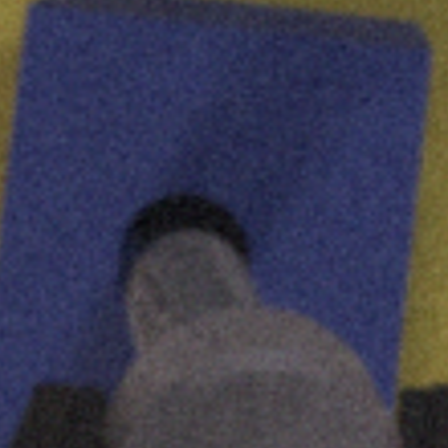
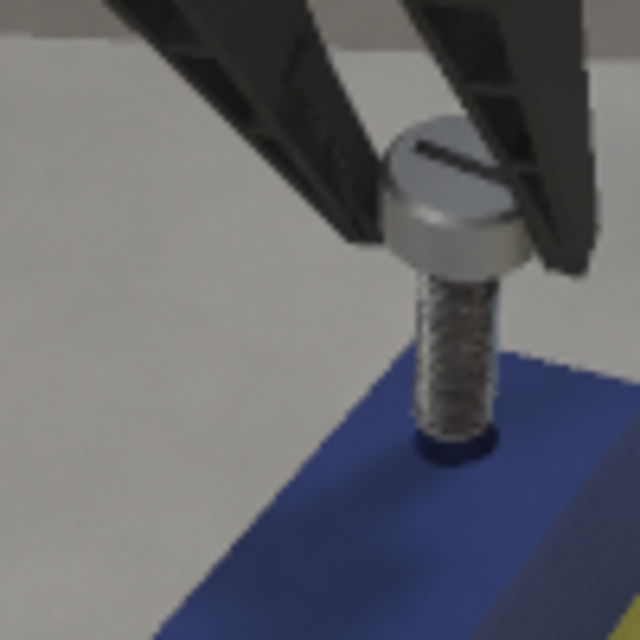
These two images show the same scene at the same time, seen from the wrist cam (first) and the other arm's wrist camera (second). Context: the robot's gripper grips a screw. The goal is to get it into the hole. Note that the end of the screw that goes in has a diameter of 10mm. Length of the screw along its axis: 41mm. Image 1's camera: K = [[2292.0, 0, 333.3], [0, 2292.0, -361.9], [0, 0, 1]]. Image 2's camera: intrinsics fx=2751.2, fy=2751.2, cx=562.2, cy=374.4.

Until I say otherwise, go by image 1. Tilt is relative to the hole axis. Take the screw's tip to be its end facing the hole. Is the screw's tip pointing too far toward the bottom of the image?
No
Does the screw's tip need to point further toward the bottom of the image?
Yes
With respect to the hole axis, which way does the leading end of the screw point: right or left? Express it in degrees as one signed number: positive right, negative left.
-10
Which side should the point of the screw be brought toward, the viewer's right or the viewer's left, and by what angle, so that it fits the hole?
The viewer's right, 10°
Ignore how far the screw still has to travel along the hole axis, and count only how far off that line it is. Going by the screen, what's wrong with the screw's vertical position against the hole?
It's low
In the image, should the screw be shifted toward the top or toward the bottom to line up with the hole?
Toward the top
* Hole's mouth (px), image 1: (184, 259)
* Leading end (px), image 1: (187, 289)
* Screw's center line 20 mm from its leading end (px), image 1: (219, 381)
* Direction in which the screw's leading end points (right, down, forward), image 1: [-0.18, -0.05, 0.98]
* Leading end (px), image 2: (452, 413)
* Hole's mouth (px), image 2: (455, 439)
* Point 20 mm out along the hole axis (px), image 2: (441, 307)
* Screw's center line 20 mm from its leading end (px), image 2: (459, 297)
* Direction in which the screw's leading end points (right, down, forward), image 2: [-0.07, 0.69, 0.72]
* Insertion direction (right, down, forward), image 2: [0.06, 0.81, 0.59]
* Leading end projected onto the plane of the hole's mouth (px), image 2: (456, 446)
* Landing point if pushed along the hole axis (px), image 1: (191, 276)
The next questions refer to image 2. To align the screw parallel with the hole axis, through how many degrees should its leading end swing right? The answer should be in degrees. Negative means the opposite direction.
6
